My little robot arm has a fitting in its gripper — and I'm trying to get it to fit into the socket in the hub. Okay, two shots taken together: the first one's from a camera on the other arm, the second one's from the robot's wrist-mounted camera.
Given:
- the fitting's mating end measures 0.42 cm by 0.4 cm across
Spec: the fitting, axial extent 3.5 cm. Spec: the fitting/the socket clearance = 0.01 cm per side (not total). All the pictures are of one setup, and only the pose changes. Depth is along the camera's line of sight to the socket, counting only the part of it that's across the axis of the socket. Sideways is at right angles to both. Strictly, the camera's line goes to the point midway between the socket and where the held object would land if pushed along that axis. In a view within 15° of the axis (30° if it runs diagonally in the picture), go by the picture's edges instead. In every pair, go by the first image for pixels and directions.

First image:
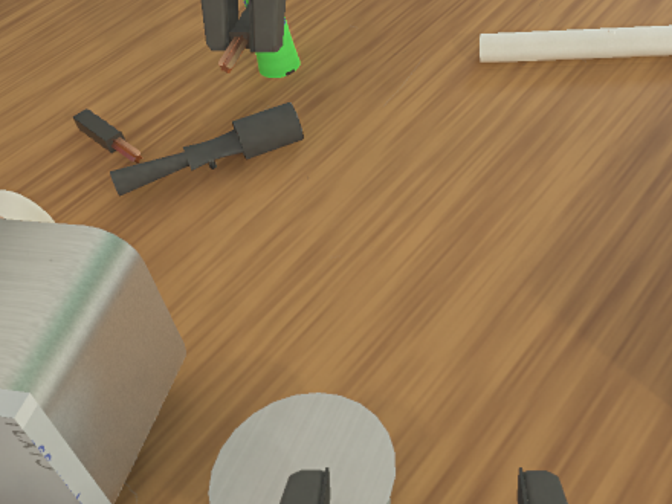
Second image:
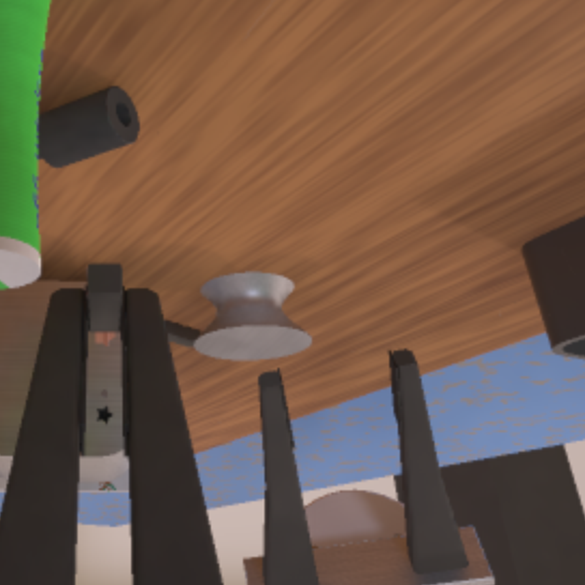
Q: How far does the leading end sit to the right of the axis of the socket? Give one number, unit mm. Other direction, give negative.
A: 0.0
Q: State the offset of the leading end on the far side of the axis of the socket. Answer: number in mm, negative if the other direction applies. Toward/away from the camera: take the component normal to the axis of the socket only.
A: 0.0
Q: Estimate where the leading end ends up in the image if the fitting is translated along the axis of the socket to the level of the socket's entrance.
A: (105, 259)

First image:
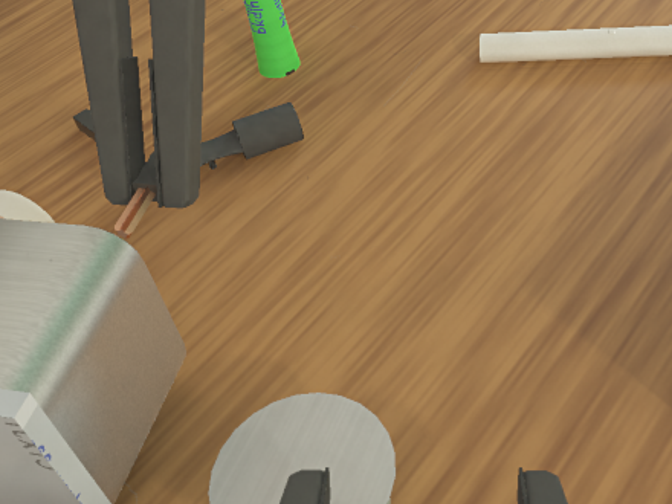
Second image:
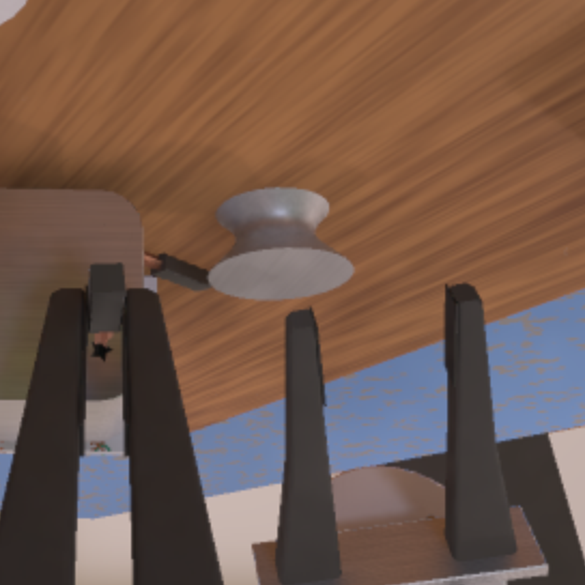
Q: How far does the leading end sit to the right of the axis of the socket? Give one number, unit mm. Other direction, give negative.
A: +0.1
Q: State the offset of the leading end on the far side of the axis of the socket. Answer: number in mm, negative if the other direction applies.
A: 0.0
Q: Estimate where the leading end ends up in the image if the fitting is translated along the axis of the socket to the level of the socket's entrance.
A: (105, 259)

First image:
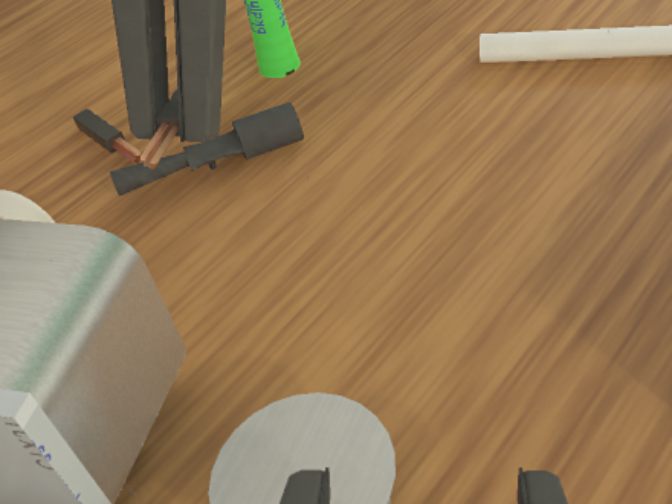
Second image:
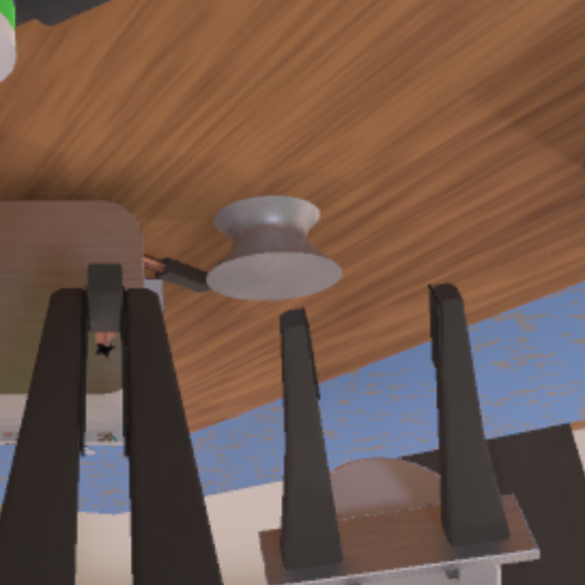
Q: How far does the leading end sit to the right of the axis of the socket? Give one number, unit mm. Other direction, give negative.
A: -3.3
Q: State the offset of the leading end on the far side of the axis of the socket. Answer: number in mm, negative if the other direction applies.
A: -4.0
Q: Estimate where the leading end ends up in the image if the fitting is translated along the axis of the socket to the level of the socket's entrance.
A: (96, 242)

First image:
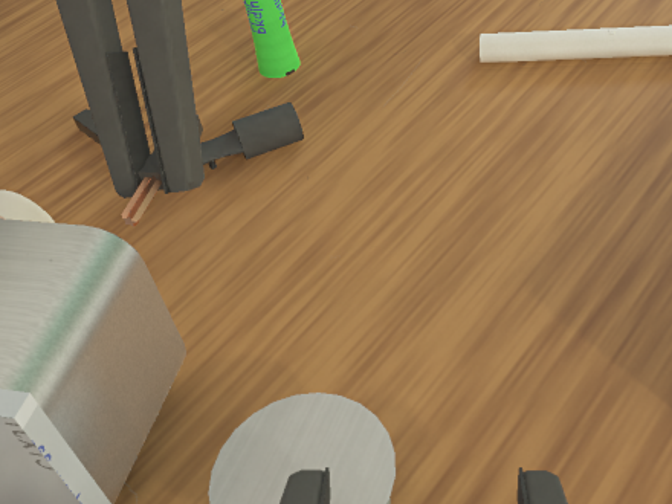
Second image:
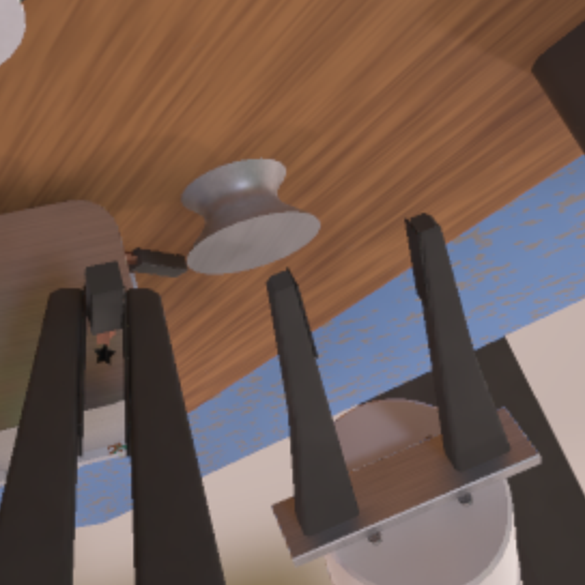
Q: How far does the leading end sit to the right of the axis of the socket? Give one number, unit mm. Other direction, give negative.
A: 0.0
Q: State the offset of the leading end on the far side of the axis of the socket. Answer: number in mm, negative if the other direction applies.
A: 0.0
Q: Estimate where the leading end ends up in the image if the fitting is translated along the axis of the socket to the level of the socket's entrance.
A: (105, 259)

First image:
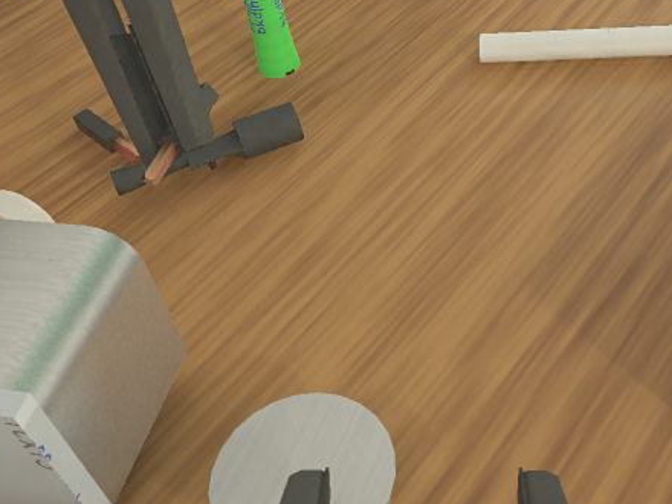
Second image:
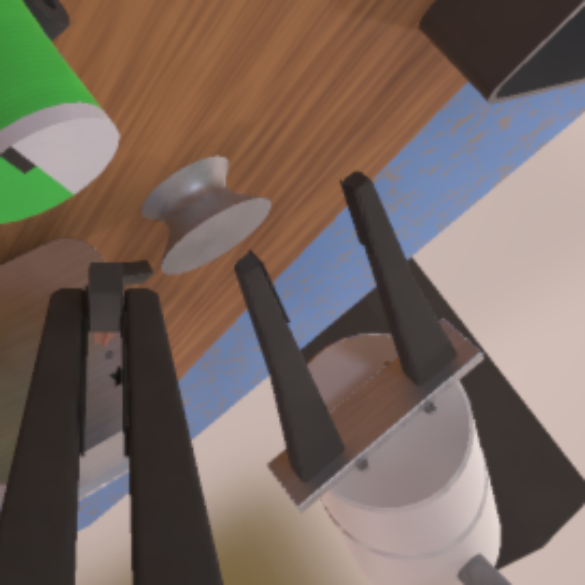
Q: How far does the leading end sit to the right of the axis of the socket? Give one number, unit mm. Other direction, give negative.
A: -1.1
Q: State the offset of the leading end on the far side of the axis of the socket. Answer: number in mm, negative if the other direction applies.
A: +4.1
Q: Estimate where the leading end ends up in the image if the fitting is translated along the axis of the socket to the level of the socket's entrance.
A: (95, 266)

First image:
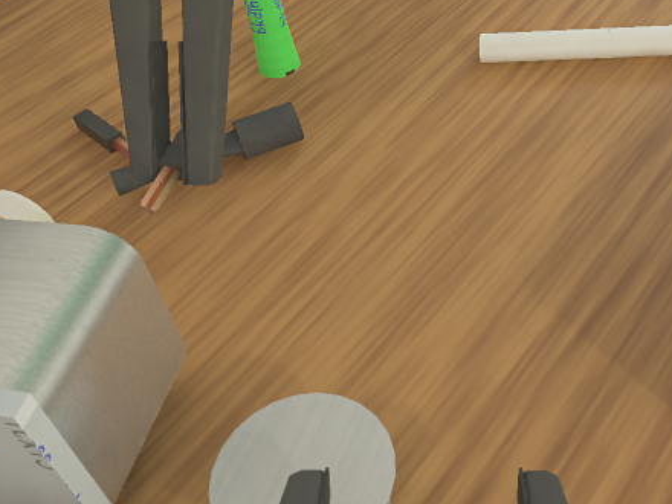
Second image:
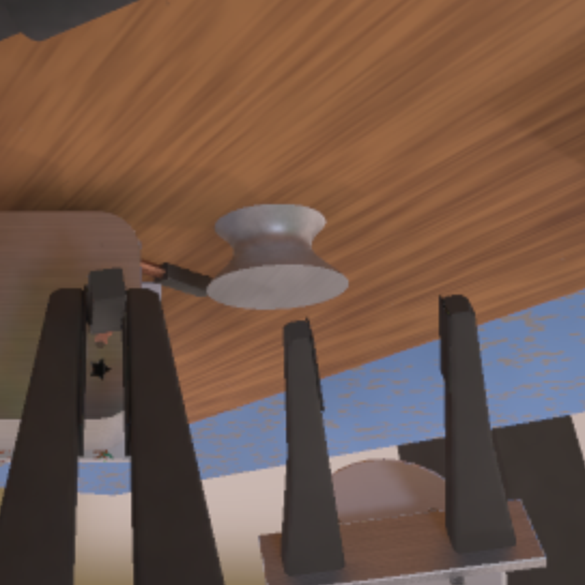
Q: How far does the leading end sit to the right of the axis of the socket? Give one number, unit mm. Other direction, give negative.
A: +2.1
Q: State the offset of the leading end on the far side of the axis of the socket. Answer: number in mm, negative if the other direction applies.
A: +1.6
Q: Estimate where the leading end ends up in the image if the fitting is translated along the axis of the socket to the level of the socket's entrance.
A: (112, 267)
